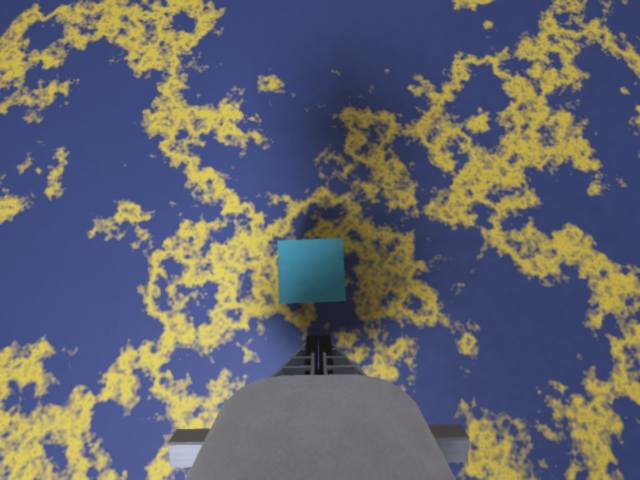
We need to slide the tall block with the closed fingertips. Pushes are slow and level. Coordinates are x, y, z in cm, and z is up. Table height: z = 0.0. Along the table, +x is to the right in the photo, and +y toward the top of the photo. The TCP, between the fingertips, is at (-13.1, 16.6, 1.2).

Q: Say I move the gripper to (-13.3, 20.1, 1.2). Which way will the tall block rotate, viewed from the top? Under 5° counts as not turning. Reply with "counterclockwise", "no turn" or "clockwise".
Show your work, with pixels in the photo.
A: The push goes from (318, 348) to (314, 285).
In the photo, it goes mostly up.
The center of mass is at (312, 272).
The push's line passes through the center of mass.
Pushing up, through the center of mass, slides it with almost no turn.
Answer: no turn
